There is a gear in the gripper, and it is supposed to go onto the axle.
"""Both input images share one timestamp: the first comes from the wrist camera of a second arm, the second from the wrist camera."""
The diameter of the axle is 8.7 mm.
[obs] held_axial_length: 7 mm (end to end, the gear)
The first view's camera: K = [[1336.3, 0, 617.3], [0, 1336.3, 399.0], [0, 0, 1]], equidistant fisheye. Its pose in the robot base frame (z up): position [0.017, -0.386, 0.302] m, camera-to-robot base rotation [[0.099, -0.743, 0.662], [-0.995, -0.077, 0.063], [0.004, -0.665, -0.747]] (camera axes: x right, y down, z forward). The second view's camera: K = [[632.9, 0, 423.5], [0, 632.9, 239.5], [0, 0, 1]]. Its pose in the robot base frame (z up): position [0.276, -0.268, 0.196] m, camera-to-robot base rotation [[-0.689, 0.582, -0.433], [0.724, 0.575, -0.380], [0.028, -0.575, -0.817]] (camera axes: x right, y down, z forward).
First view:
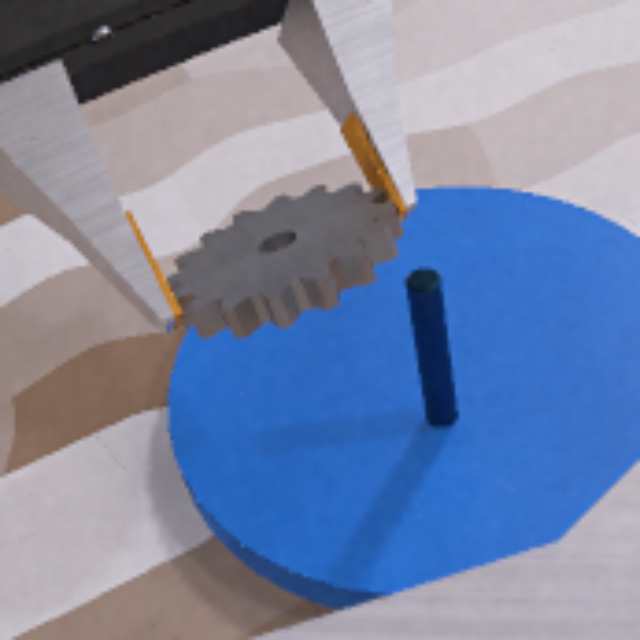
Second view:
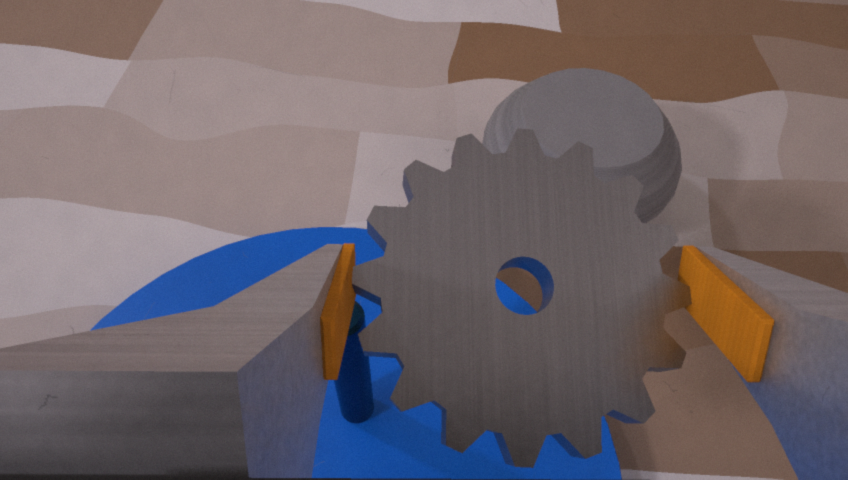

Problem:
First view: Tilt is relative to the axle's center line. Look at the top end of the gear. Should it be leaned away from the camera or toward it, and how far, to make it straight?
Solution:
Toward the camera, 17 degrees
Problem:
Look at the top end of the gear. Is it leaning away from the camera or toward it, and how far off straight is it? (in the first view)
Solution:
Away from the camera, 17 degrees
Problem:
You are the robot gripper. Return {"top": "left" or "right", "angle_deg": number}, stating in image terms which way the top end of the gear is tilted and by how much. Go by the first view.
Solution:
{"top": "left", "angle_deg": 10}
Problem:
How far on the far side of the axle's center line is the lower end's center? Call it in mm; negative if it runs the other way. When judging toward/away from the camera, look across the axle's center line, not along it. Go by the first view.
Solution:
-7.8
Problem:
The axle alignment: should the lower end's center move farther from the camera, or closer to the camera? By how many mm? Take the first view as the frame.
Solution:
farther, 7.8 mm
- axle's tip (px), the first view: (422, 277)
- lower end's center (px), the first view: (288, 270)
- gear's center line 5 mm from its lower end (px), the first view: (280, 251)
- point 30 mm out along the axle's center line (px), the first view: (409, 179)
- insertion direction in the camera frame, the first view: [0.00, 0.67, 0.75]
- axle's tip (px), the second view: (342, 314)
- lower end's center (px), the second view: (515, 294)
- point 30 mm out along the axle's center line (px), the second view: (327, 223)
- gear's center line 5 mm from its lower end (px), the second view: (521, 288)
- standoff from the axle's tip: 16.8 mm
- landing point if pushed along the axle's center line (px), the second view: (502, 338)
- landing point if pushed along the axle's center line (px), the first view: (300, 323)
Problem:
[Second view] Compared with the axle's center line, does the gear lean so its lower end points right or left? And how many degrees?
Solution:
left, 3 degrees
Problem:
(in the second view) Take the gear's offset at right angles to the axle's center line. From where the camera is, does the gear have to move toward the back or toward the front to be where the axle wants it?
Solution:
back
